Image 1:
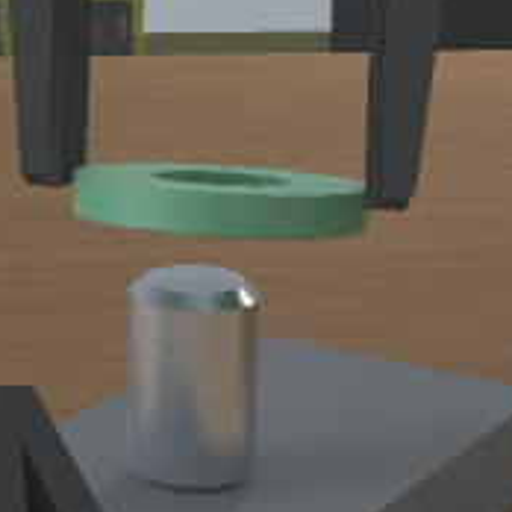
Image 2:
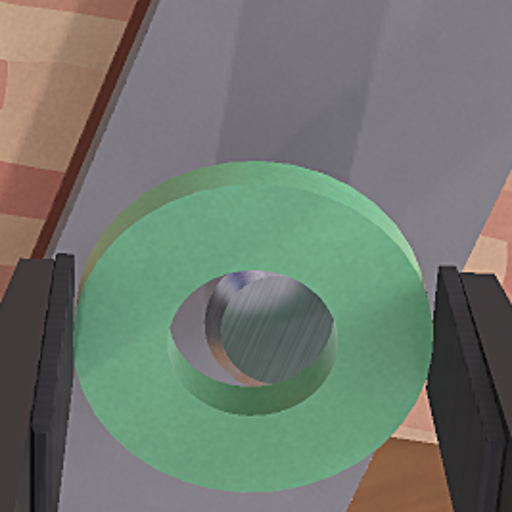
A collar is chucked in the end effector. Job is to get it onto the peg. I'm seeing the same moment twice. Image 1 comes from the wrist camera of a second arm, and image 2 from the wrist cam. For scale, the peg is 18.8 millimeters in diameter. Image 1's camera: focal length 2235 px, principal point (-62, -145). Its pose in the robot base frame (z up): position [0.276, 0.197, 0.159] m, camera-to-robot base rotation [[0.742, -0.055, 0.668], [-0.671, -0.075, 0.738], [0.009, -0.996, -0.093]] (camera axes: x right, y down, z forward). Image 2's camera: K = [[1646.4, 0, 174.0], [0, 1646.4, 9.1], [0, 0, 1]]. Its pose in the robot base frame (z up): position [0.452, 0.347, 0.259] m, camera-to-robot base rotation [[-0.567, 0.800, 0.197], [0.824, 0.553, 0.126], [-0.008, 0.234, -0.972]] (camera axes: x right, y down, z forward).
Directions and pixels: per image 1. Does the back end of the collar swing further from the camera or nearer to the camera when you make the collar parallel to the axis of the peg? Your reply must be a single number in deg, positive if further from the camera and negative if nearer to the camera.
-8.0
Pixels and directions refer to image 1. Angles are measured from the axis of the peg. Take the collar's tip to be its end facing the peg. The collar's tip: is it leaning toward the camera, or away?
toward
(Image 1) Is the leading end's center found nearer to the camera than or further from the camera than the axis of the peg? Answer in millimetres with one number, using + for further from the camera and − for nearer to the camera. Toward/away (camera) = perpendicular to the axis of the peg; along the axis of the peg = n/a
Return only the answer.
-7.0
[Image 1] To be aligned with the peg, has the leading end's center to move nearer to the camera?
no
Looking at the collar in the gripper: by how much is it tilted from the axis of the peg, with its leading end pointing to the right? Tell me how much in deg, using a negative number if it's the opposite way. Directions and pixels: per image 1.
-1.0
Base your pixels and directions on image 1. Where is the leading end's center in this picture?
(219, 220)
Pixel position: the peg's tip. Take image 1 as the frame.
(194, 278)
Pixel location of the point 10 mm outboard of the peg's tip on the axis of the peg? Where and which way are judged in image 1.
(196, 211)
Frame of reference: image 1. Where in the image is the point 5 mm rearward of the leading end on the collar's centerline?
(220, 184)
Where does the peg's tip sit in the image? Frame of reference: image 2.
(279, 330)
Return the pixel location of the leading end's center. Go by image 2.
(251, 316)
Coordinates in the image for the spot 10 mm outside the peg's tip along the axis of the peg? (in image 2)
(284, 365)
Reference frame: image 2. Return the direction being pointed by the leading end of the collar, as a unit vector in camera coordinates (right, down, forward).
[0.01, -0.37, 0.93]
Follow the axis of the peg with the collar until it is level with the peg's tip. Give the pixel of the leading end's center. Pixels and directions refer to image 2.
(247, 281)
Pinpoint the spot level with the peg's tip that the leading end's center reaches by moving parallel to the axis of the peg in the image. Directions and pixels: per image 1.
(217, 293)
